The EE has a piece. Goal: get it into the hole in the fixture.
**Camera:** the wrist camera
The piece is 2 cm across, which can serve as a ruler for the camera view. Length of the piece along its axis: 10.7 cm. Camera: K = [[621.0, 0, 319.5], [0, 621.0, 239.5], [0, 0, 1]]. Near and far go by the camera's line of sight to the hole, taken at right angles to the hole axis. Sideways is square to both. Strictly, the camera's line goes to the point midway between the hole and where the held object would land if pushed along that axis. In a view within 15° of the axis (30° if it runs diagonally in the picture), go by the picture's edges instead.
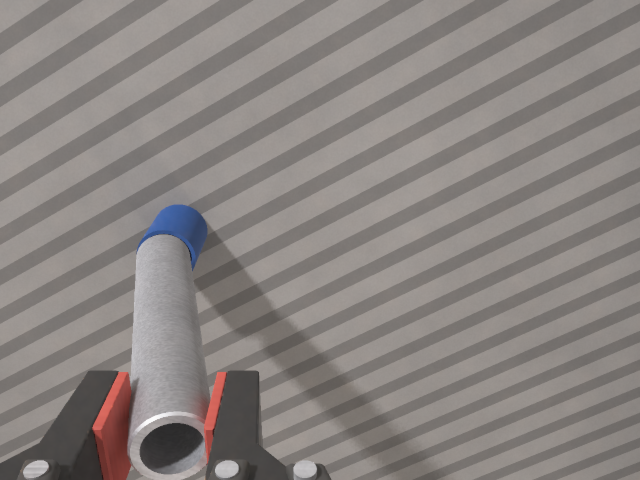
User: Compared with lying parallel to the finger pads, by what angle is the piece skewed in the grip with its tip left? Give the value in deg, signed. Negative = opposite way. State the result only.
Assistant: 14

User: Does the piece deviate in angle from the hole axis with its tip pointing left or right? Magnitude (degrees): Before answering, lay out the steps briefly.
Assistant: Tip at x=163, y=258
50 mm back along its center line: x=166, y=323
If it were straight, that would be at x=126, y=328
The difference has a component of 33.5 px right
At about 3.28 px/mm, that's 33.5 / 3.28 = 10.2 mm
Its rear end leans asin(10.2 / 50) = 12° that way, so its tip points left
So: Left, 12°

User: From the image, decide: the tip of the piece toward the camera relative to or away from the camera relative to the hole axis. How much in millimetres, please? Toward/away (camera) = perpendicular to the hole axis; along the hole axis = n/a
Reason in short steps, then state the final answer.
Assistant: Tip at x=163, y=258, hole at x=166, y=257
Gap along the axis ≈ 9.9 mm
Pushed straight in, it lands at x=169, y=247
Its miss has a component of 10.0 px toward the camera
Scale that way ≈ 2.22 px/mm
Offset = 10.0 / 2.22 = 4.5 mm
So: Toward, 4.5 mm

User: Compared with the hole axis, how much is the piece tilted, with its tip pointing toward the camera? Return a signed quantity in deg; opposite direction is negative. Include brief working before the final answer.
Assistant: Tip at x=163, y=258
50 mm back along its center line: x=166, y=323
If it were straight, that would be at x=126, y=328
The difference has a component of 18.3 px toward the camera
At about 2.72 px/mm, that's 18.3 / 2.72 = 6.7 mm
Its rear end leans asin(6.7 / 50) = 8° that way, so its tip points away from the camera
So: -8
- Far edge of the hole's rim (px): x=155, y=276
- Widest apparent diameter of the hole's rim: 52 px
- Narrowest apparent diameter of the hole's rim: 45 px
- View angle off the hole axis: 29°
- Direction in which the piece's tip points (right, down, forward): [-0.24, -0.38, 0.89]
